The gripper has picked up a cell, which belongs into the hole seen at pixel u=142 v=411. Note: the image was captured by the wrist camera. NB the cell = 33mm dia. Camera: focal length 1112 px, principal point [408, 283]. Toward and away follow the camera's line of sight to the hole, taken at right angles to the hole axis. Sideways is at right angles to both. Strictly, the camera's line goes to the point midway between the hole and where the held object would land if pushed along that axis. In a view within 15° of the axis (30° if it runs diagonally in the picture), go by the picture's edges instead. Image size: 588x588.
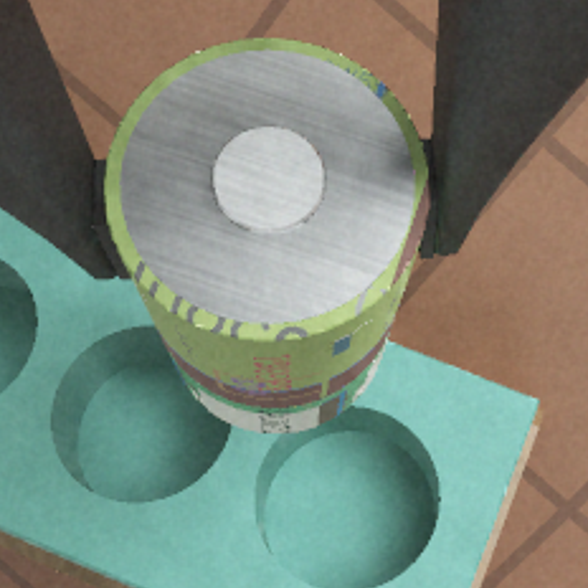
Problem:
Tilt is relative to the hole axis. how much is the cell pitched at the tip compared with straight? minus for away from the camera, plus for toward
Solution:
-6°

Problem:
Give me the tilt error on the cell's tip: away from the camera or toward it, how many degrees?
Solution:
Away from the camera, 6°

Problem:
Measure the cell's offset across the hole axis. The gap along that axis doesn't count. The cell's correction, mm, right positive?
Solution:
-26.4 mm

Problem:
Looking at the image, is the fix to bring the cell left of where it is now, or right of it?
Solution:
The fix is to bring it left.

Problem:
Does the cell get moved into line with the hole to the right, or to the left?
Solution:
left
